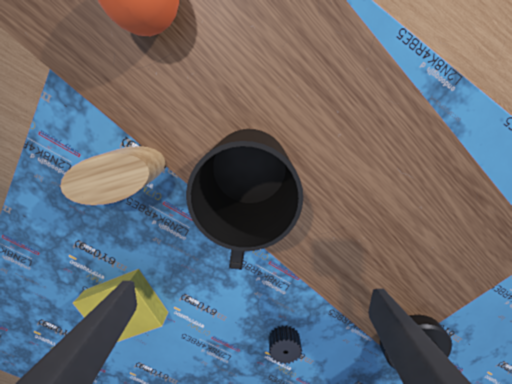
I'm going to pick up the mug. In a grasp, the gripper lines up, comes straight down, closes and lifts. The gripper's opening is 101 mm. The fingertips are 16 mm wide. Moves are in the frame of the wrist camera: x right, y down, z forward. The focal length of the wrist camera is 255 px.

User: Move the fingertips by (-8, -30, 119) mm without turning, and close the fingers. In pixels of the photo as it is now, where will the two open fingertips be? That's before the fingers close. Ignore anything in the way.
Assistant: (189, 207) and (302, 211)

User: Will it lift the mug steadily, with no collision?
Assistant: Yes.

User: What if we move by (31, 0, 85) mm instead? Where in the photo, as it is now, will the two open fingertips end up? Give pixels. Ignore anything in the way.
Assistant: (229, 249) and (360, 253)

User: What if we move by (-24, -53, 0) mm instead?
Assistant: (80, 169) and (315, 176)
